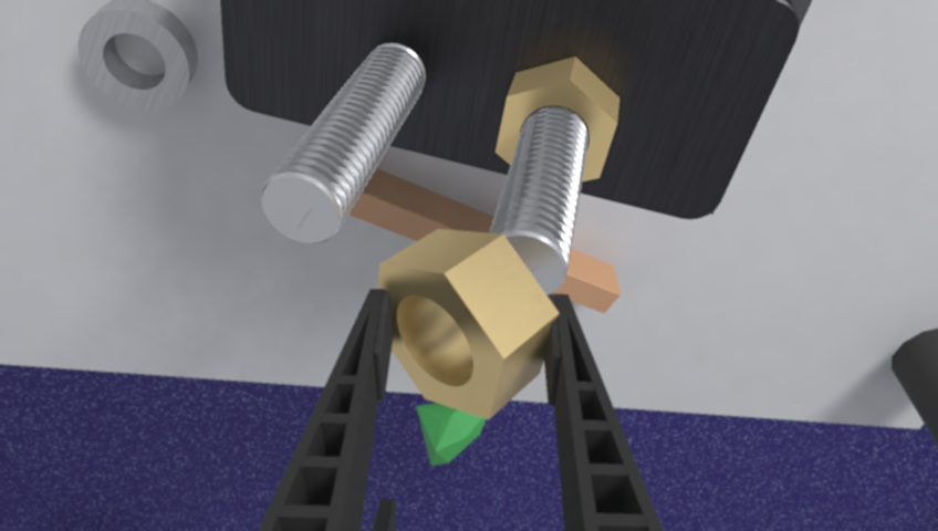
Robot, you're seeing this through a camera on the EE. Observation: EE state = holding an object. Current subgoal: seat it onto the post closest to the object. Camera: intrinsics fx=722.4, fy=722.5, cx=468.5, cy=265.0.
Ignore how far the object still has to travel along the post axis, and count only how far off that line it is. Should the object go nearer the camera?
No

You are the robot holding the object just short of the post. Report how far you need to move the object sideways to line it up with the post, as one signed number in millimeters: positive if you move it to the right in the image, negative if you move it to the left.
+5.4 mm

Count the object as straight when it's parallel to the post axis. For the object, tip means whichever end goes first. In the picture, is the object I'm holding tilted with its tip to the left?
No

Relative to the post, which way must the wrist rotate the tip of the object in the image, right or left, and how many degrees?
Left, 29 degrees
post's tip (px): (523, 268)
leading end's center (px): (489, 300)
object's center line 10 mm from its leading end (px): (457, 323)
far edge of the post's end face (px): (515, 297)
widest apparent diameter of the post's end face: 80 px
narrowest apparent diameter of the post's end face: 62 px
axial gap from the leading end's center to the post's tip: 14.4 mm
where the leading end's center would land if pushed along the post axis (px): (501, 259)
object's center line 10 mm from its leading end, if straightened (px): (480, 332)
